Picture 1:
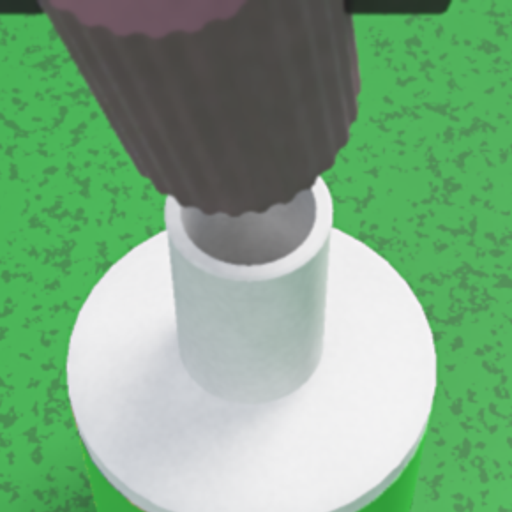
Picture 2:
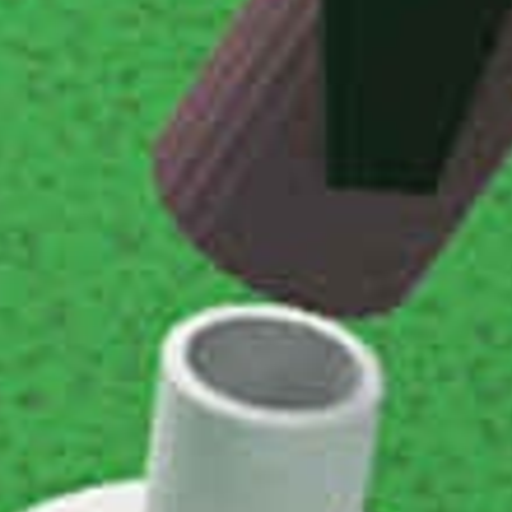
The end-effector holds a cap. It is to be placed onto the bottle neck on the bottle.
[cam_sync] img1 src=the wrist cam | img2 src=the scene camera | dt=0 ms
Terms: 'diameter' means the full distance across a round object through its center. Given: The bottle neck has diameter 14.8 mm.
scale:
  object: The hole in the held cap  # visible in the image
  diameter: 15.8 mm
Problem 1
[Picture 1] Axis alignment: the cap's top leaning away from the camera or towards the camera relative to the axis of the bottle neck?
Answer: Towards

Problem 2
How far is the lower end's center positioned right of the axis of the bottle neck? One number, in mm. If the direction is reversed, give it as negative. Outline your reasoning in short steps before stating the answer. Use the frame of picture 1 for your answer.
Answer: Lower end at (236, 93), bottle neck at (248, 209)
Gap along the axis ≈ 12.7 mm
Pushed straight on, it lands at (239, 201)
Its miss has a component of 8.9 px left
Scale that way ≈ 11.37 px/mm
Offset = 8.9 / 11.37 = 0.8 mm
=> -0.8

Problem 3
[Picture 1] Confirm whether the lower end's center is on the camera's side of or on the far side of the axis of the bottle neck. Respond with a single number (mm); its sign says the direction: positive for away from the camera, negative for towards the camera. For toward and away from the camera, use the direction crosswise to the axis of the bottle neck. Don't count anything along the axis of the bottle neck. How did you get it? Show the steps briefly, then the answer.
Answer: Picture 1: lower end at (236, 93), bottle neck at (248, 209)
Picture 2: lower end at (282, 213), bottle neck at (272, 363)
Let g be the gap along the axis, d the offset away from picture 1's camera, and s the offset to the right in picture 1
s ≈ -0.8 mm
In picture 1 it looks 8.8 mm out along the axis: 0.64 g + 0.77 d = 8.8
In picture 2 it looks 10.2 mm out along the axis: 0.84 g - 0.08 d + 0.54 s = 10.2
Solving: g = 12.7 mm, d = 0.8 mm
=> +0.8

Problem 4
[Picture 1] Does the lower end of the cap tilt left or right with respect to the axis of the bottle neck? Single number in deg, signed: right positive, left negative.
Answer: +8
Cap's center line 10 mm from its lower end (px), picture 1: (215, 32)
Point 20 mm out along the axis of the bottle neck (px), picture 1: (244, 28)
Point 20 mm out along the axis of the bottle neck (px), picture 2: (308, 117)
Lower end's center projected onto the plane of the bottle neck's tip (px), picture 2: (260, 368)
